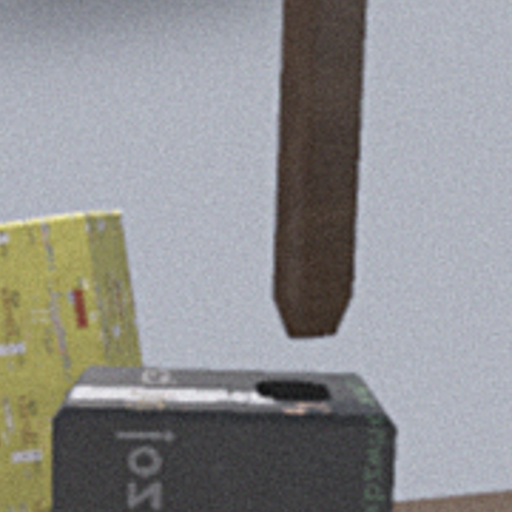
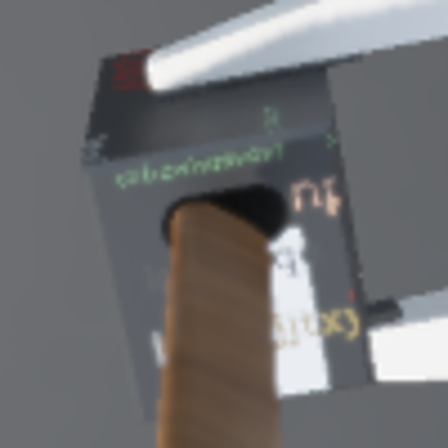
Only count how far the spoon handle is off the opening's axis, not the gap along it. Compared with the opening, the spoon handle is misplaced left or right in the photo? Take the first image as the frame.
Right
